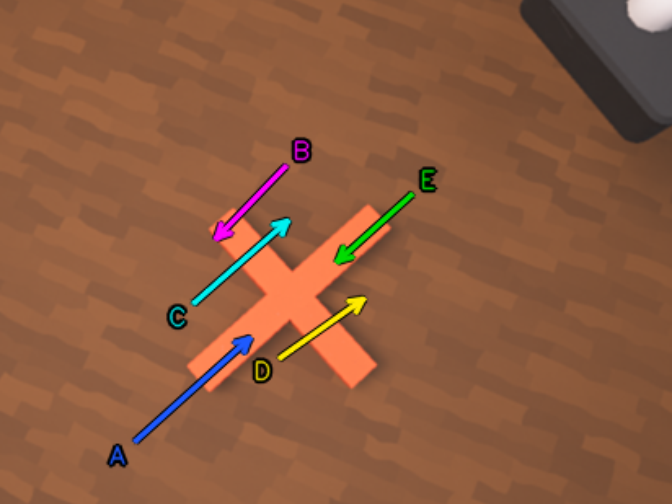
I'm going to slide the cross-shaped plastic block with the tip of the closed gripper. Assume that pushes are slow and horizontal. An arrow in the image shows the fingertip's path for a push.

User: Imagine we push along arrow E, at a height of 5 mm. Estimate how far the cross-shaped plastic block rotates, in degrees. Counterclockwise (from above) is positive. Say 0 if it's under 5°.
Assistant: 0
